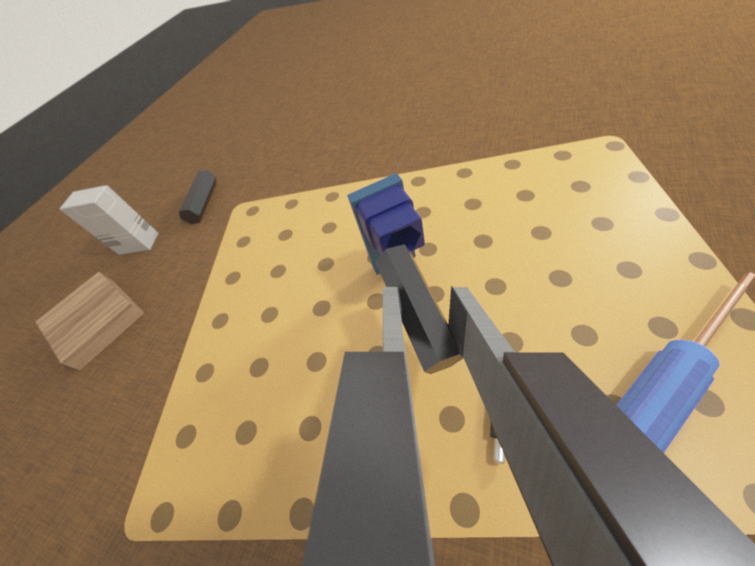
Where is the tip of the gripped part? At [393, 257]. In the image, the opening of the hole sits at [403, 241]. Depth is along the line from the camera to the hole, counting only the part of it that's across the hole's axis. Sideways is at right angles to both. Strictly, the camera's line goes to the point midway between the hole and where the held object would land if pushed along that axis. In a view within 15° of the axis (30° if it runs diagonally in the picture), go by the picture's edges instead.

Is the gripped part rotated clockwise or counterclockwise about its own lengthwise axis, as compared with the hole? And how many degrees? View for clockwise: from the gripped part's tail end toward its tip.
14° clockwise
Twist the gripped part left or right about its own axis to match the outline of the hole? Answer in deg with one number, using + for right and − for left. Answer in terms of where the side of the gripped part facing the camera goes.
-14
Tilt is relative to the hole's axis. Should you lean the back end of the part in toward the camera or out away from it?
toward
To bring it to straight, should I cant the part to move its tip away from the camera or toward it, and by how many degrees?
Tip away from the camera, 7°
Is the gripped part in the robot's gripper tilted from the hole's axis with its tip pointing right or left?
Right
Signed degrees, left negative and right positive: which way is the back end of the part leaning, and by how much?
-5°
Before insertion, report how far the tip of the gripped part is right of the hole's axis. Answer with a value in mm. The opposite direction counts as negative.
-8.8
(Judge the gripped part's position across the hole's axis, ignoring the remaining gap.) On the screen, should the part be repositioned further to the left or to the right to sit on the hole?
It should be repositioned further to the right.
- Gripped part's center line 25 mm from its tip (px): [412, 296]
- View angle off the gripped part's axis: 58°
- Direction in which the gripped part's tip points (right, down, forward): [-0.35, -0.80, 0.48]
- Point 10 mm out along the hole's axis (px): [411, 253]
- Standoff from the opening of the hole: 8.5 mm
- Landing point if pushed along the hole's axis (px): [386, 246]
